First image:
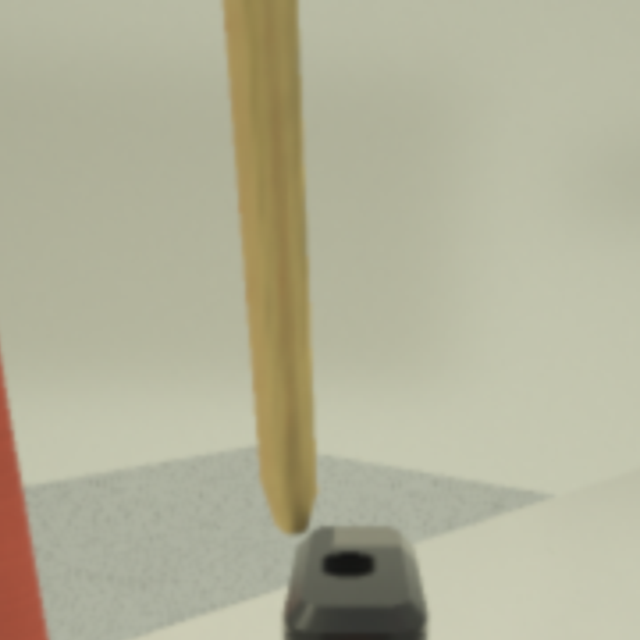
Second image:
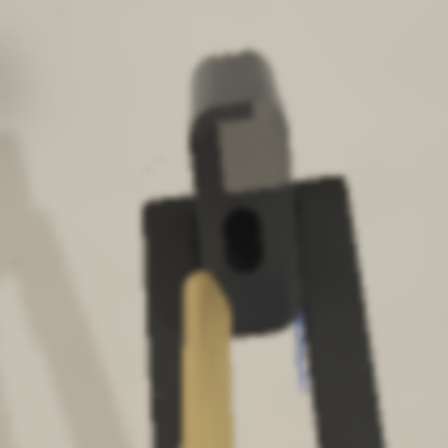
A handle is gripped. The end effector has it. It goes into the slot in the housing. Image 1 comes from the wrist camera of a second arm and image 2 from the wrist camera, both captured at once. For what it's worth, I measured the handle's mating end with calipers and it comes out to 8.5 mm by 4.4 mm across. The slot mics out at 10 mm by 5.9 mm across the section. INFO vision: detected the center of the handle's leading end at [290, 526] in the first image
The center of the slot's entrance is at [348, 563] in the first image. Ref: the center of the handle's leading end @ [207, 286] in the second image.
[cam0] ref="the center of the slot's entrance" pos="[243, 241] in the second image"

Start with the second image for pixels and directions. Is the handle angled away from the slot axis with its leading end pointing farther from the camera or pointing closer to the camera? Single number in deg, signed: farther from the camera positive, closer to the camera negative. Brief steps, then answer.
If it were straight, the handle would be seen about 20° from end-on
It's seen about 26° from end-on
Its rear end leans 26 - 20 = 6° farther from the camera, so its leading end points closer to the camera
Answer: -6

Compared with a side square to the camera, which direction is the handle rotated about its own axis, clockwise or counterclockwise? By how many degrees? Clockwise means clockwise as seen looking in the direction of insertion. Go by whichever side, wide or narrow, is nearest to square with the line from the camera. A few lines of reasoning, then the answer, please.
Across its leading end, its midline runs from [200, 290] to [215, 282]
Square to the camera, that would run from [198, 286] to [216, 286]
So it's rolled about 29° counterclockwise
Answer: 29° counterclockwise

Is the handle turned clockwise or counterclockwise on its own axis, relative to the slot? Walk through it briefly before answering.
Across its leading end, its midline runs from [200, 290] to [215, 282]
Matched to the slot, that would run from [198, 287] to [216, 285]
So it's rolled about 23° counterclockwise
Answer: Counterclockwise

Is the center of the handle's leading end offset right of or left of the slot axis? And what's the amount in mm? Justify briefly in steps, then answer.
Leading end at [207, 286], slot at [243, 241]
Gap along the axis ≈ 5.2 mm
Pushed straight in, it lands at [207, 274]
Its miss has a component of 37.4 px left
Scale that way ≈ 6.57 px/mm
Offset = 37.4 / 6.57 = 5.7 mm
Answer: 5.7 mm left

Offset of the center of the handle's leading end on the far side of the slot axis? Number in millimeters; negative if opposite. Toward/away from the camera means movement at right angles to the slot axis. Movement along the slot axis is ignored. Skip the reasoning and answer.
4.7

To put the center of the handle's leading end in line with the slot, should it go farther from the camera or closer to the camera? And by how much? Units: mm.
4.7 mm closer

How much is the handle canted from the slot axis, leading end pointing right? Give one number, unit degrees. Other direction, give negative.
0
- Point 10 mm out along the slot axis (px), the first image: [348, 468]
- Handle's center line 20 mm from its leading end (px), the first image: [277, 305]
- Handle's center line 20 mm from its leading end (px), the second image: [208, 354]
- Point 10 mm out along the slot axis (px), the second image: [245, 263]
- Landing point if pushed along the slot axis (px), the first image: [292, 575]

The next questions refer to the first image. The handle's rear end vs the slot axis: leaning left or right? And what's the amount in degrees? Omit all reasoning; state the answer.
1° left
